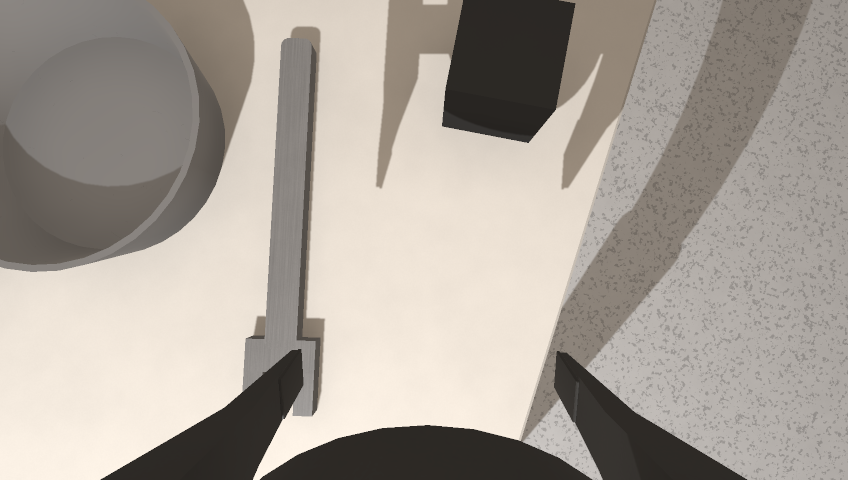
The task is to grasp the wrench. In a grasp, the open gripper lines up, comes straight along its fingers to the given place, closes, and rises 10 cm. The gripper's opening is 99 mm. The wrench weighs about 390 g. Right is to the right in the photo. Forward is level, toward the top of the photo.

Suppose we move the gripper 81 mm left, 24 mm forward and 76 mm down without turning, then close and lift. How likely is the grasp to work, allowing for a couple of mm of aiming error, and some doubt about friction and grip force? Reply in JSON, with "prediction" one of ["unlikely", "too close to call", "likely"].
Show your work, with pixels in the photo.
Open fingertips: (205, 292) and (373, 293)
Their height above the table: 7 mm
Way in: clear.
The fingers overlap it by 6 mm from their tips.
Width at the pads: 18 mm
Once gripped, the pads press on it head-on.
Weight: about 390 g
Center of mass: (289, 239)
The pads can hold that.
Answer: {"prediction": "likely"}

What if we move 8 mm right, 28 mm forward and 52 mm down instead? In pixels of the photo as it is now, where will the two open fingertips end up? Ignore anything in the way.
(350, 287) and (539, 289)

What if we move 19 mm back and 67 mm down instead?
(339, 370) and (518, 372)
